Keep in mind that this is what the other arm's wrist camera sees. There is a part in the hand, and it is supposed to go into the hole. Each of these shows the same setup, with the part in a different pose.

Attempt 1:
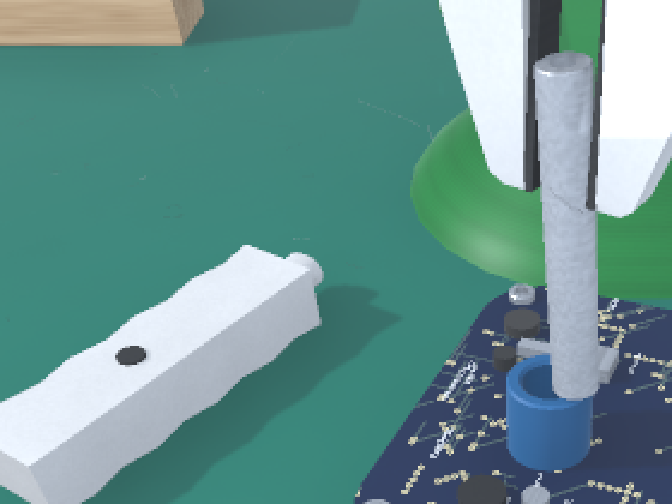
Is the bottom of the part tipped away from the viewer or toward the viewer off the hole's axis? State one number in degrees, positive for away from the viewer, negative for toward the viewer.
-2

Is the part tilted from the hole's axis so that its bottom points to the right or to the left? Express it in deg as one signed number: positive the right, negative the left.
4
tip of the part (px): (575, 385)
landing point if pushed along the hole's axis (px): (575, 388)

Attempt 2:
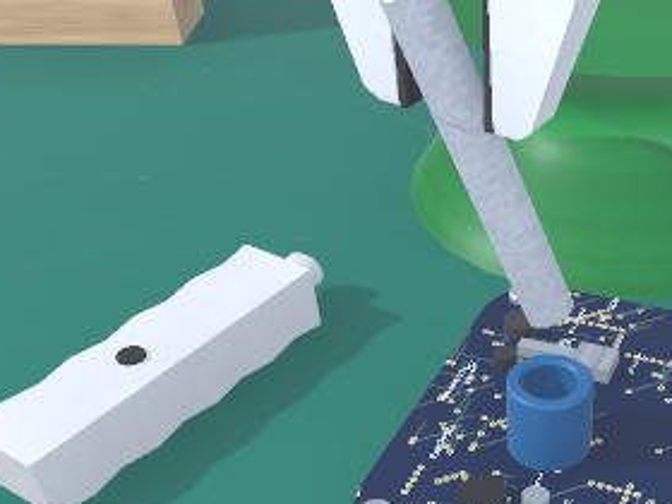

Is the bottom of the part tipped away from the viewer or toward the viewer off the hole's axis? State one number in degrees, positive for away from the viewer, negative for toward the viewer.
1

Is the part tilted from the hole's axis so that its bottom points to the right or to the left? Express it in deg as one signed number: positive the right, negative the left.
21
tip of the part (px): (550, 311)
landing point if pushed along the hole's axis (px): (549, 379)

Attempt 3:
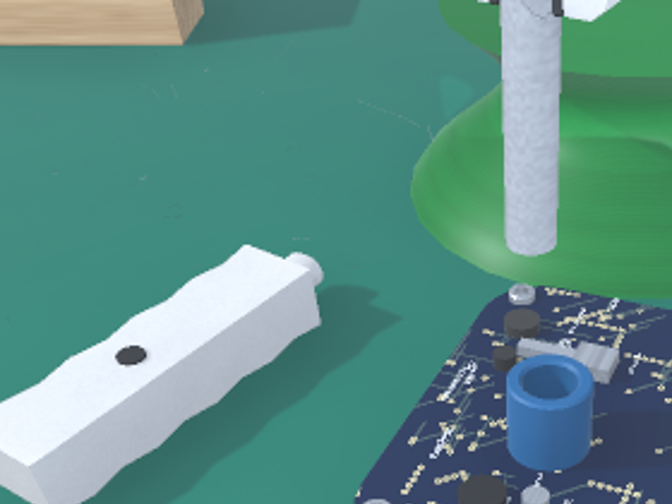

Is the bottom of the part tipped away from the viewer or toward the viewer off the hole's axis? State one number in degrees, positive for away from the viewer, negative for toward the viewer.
0

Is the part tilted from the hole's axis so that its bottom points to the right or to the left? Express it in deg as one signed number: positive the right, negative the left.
0
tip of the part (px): (531, 241)
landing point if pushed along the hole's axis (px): (531, 372)

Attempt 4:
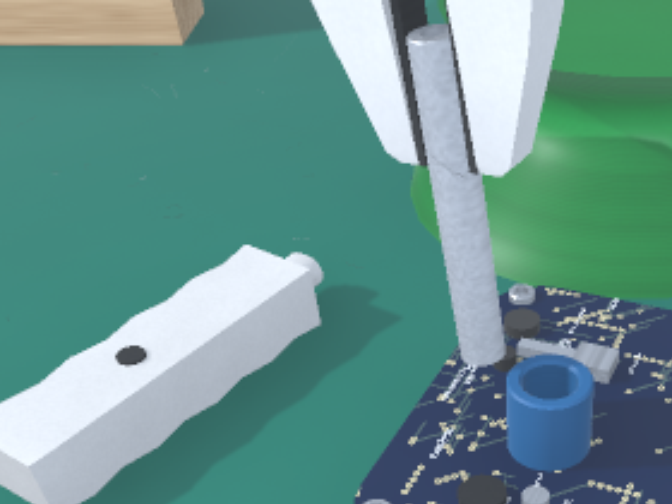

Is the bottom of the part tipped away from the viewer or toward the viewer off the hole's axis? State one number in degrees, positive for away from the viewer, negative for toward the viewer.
-4

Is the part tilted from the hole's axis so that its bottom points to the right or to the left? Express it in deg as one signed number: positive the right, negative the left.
6
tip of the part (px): (483, 353)
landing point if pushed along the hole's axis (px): (483, 358)

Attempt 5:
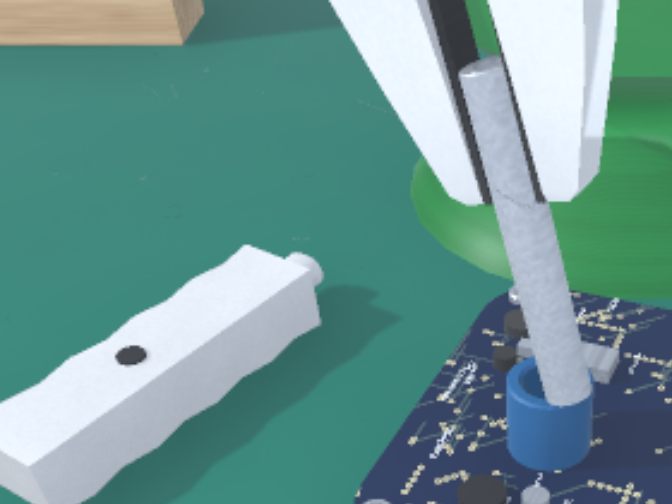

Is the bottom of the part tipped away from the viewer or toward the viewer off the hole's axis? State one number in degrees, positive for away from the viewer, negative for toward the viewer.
-8

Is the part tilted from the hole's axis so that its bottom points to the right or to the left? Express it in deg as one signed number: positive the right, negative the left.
14
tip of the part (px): (569, 393)
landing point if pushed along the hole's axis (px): (568, 399)

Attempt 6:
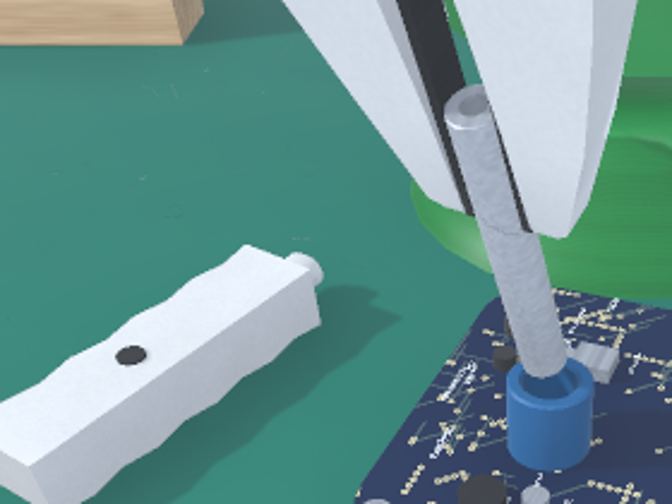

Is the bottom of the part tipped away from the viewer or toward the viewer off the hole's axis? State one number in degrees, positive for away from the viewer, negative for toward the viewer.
17

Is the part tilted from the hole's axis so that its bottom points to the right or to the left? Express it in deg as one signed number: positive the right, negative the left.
10
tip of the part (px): (544, 358)
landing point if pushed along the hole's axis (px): (544, 372)

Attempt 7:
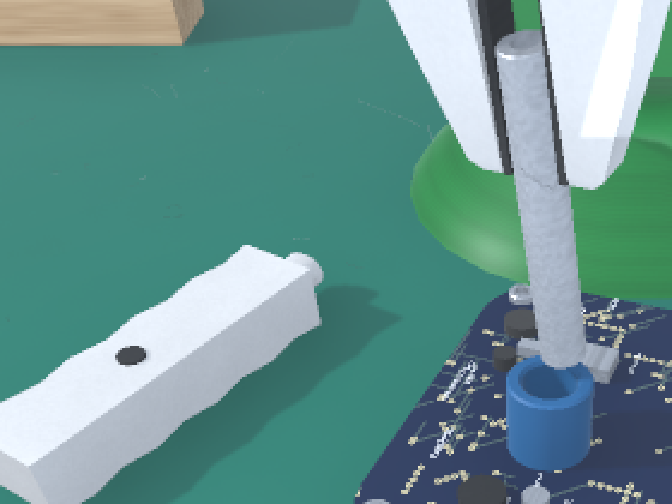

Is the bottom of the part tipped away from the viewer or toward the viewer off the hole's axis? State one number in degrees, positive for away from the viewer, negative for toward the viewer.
3

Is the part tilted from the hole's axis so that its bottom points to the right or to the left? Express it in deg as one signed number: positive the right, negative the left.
7
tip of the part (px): (563, 353)
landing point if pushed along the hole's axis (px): (563, 366)

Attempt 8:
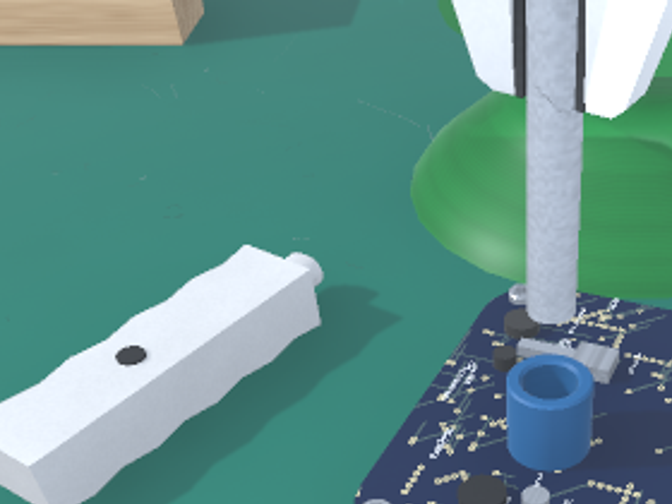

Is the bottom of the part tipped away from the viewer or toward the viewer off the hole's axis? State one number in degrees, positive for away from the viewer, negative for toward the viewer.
0

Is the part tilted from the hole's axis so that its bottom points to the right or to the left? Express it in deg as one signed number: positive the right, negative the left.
0
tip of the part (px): (551, 310)
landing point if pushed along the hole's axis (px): (550, 379)
